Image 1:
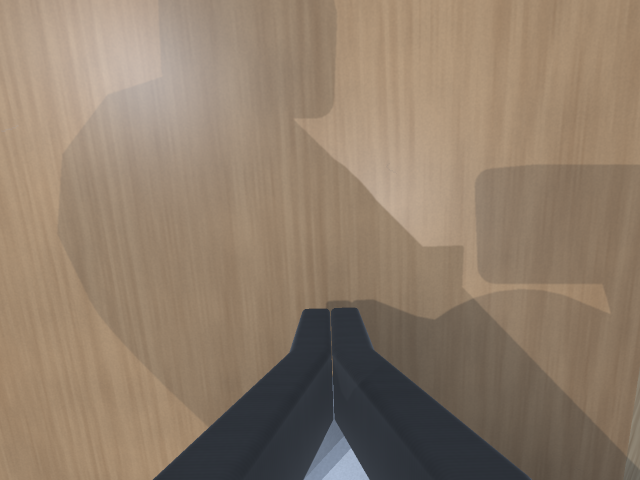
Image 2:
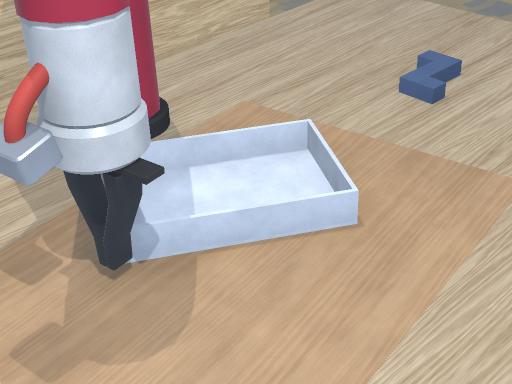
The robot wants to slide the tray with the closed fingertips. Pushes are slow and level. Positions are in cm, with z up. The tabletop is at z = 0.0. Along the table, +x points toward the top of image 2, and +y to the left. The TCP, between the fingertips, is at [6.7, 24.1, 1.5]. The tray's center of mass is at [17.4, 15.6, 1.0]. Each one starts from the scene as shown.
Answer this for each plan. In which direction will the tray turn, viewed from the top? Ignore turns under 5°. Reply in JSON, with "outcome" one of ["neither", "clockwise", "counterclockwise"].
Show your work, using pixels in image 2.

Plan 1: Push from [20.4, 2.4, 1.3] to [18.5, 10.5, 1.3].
Center of mass: [226, 190]
Path: [368, 167] to [283, 180]
Looking along the push, its line passes 0.2 cm left of the center of mass.
That leaves almost no lever to turn it.
Answer: {"outcome": "neither"}

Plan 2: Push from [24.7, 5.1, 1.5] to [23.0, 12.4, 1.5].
Center of mass: [226, 190]
Path: [335, 143] to [261, 154]
Looking along the push, its line passes 4.6 cm right of the center of mass.
Pushing on the right turns it counterclockwise.
Answer: {"outcome": "counterclockwise"}

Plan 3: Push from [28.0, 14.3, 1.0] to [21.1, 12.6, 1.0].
Center of mass: [226, 190]
Path: [243, 135] to [259, 169]
Looking along the push, its line passes 3.8 cm left of the center of mass.
Pushing on the left turns it clockwise.
Answer: {"outcome": "clockwise"}

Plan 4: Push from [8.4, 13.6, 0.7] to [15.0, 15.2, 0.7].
Center of mass: [226, 190]
Path: [248, 251] to [231, 208]
Looking along the push, its line passes 0.1 cm left of the center of mass.
That leaves almost no lever to turn it.
Answer: {"outcome": "neither"}

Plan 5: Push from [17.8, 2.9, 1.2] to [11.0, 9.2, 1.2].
Center of mass: [226, 190]
Path: [366, 182] to [300, 227]
Looking along the push, its line passes 9.0 cm left of the center of mass.
Pushing on the left turns it clockwise.
Answer: {"outcome": "clockwise"}

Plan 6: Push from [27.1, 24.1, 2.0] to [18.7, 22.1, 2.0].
Center of mass: [226, 190]
Path: [145, 133] to [156, 176]
Looking along the push, its line passes 6.0 cm right of the center of mass.
Pushing on the right turns it counterclockwise.
Answer: {"outcome": "counterclockwise"}

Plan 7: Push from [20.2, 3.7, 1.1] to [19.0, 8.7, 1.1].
Center of mass: [226, 190]
Path: [355, 170] to [302, 178]
Looking along the push, its line passes 0.2 cm left of the center of mass.
That leaves almost no lever to turn it.
Answer: {"outcome": "neither"}

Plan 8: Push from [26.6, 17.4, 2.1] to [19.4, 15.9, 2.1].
Center of mass: [226, 190]
Path: [211, 133] to [224, 169]
Looking along the push, its line passes 0.2 cm left of the center of mass.
That leaves almost no lever to turn it.
Answer: {"outcome": "neither"}
